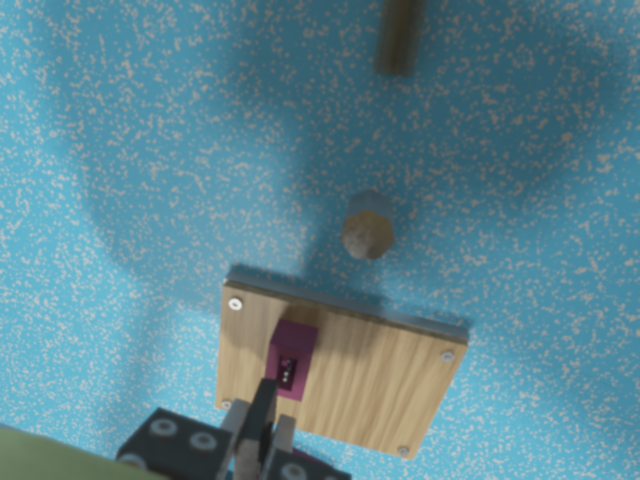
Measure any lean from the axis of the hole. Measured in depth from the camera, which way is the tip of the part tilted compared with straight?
Away from the camera
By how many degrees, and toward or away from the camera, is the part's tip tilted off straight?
13 degrees, away from the camera.
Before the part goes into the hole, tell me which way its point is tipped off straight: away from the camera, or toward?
Away
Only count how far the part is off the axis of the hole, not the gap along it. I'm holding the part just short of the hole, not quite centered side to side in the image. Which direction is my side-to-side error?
Leftward.
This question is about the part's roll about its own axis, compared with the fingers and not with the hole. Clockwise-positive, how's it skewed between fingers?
-12°
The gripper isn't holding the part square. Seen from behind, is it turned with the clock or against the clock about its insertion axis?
It's turned against the clock.
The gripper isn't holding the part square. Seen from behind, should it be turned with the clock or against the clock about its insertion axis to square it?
It should be turned with the clock.
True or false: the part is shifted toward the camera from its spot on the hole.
False
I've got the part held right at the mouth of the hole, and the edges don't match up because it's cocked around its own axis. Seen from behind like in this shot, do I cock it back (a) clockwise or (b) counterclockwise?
a
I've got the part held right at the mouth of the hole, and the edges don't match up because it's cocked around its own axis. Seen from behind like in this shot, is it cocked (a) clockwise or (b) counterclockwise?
b
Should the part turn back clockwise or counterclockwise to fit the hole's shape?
clockwise
